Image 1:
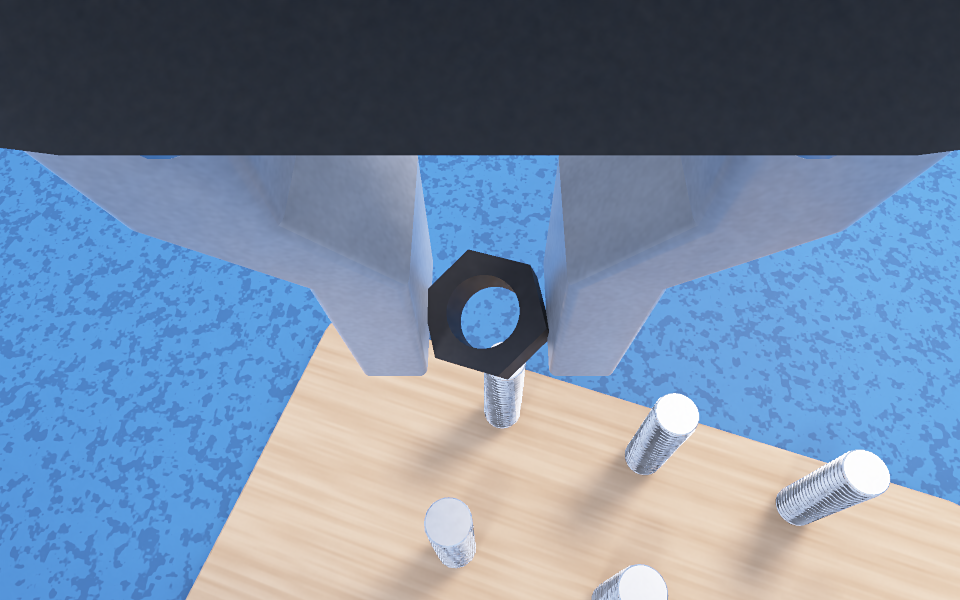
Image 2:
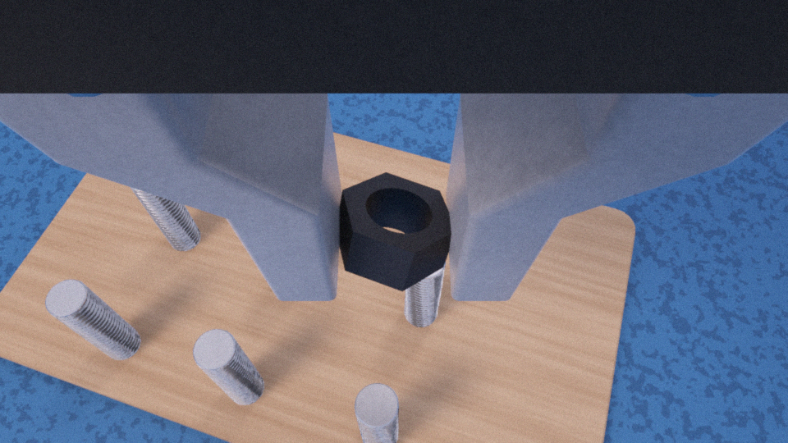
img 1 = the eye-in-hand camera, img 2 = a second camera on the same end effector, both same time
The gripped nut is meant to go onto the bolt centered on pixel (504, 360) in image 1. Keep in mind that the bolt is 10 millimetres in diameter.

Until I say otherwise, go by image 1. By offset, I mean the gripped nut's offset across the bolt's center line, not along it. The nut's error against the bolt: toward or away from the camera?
Toward
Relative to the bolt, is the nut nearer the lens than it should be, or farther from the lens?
Nearer
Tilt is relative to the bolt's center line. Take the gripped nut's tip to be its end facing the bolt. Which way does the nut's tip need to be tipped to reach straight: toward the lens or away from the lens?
Toward the lens, by 19°.
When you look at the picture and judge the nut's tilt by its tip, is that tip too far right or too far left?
The tip is too far right.
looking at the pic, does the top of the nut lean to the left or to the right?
left
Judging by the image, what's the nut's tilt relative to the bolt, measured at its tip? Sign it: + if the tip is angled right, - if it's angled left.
11°
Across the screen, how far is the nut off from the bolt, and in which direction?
2.3 mm to the left
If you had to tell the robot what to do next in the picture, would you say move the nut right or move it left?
I'd say move it right.
